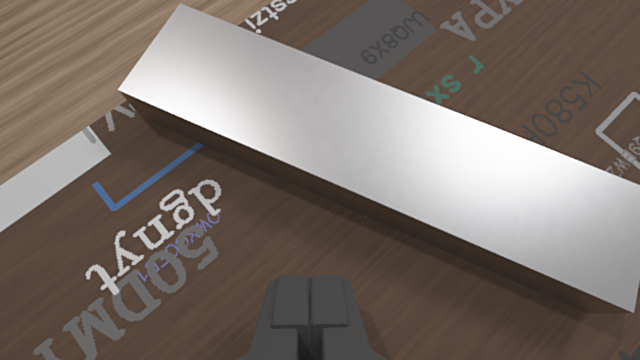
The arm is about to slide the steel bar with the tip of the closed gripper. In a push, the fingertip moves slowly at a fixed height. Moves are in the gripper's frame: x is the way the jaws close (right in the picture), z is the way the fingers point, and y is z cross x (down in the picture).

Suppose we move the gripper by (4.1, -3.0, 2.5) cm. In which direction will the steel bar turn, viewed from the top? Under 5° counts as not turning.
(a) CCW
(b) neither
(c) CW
a
